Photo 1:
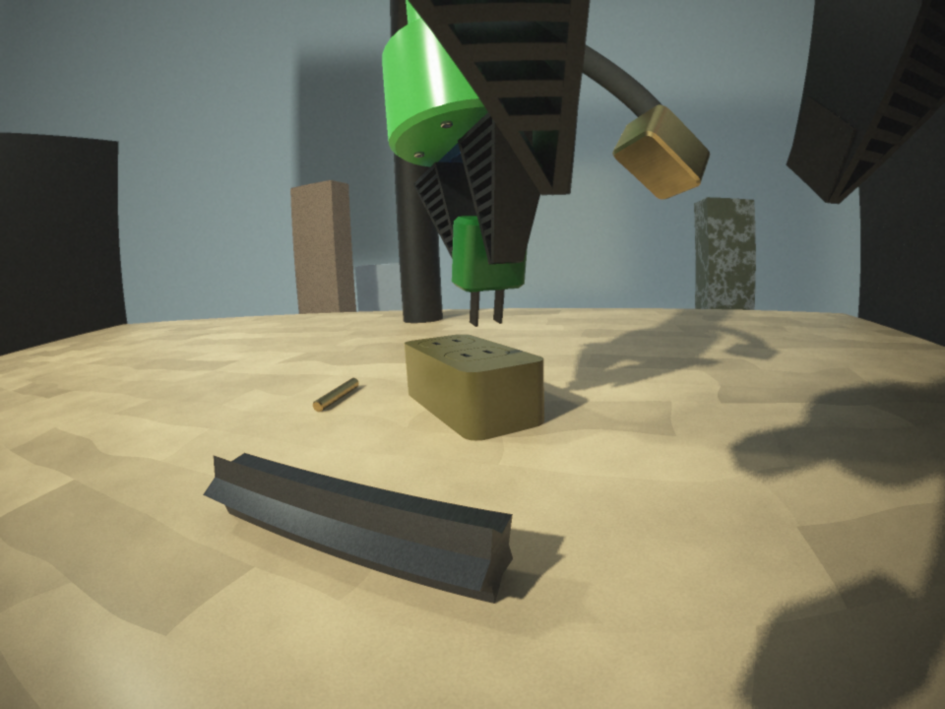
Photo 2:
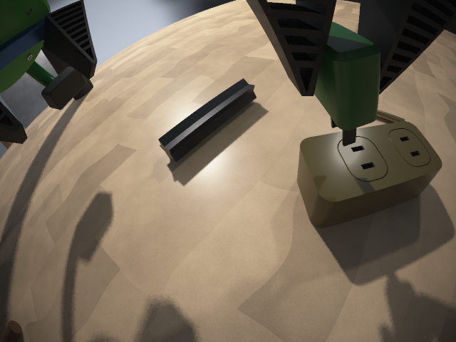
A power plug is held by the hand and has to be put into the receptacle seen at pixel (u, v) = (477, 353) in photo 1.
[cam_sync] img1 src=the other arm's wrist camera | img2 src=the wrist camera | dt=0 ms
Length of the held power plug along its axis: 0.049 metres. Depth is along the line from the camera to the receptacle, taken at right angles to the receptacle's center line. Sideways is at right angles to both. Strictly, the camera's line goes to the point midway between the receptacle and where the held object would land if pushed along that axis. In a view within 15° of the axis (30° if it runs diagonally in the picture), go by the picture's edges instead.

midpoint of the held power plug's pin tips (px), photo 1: (485, 323)
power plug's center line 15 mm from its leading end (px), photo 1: (487, 292)
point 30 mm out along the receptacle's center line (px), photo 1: (474, 294)
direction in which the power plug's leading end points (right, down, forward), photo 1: [-0.05, 0.92, 0.39]
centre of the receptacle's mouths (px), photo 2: (362, 156)
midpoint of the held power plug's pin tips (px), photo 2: (343, 134)
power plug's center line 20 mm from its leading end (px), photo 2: (342, 101)
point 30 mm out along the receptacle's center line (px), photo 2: (378, 113)
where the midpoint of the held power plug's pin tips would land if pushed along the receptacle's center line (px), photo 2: (336, 158)
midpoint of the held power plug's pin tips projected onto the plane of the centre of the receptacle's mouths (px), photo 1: (487, 360)
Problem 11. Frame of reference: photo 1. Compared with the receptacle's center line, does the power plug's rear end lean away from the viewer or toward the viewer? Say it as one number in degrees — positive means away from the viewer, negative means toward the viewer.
-10.5
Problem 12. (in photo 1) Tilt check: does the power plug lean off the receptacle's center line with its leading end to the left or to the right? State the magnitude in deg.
5.5 degrees left
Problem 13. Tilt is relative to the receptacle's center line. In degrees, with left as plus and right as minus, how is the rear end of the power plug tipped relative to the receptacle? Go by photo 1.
-5.5°
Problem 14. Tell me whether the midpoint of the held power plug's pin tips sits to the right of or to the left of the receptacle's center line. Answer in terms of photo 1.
right
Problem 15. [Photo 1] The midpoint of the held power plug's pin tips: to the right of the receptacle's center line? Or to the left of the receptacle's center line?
right
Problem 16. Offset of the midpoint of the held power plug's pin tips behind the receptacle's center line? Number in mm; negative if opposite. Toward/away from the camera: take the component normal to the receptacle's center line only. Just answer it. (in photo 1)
-15
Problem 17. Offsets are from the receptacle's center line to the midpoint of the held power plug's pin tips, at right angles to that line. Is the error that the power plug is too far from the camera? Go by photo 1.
No
